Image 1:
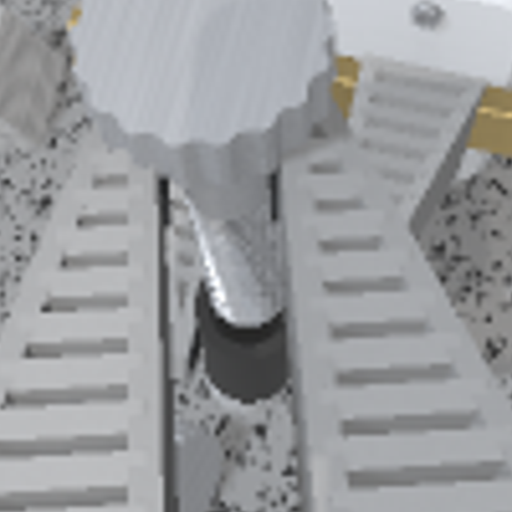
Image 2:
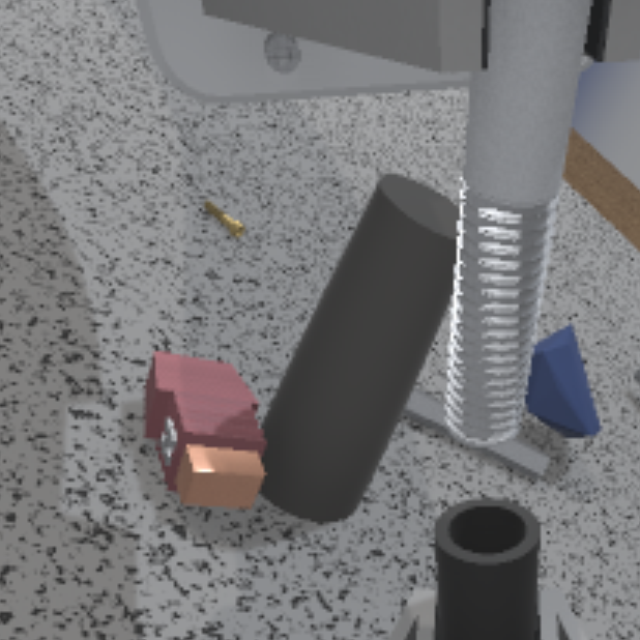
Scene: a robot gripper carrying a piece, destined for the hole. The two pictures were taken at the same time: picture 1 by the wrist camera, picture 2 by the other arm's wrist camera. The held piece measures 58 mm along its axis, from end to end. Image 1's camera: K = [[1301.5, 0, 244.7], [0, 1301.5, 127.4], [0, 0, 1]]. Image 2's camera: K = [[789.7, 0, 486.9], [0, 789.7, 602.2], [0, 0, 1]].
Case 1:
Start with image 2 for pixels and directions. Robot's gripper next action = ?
Tilt the piece's back end 5.8° left and 8.1° away from the camera, pivoting on its tip. Move the piece 1 mm right and 2 mm toward the camera. Then slide it straight in.
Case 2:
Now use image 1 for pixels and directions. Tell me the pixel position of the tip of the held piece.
(249, 291)
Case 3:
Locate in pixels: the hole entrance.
(247, 305)
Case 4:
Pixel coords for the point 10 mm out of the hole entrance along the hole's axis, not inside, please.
(247, 287)
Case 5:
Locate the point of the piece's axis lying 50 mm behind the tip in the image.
(210, 81)
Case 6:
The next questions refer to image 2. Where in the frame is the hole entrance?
(487, 529)
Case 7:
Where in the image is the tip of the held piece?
(482, 424)
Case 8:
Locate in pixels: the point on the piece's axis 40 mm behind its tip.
(525, 66)
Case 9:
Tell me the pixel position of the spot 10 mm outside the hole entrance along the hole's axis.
(487, 468)
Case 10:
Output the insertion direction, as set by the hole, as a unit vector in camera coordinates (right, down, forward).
[0.00, 0.73, 0.68]
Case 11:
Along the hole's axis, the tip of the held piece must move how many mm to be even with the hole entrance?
15 mm
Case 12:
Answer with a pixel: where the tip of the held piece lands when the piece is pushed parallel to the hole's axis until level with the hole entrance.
(482, 521)
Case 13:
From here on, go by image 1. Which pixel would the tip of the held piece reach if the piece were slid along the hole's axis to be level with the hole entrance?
(249, 319)
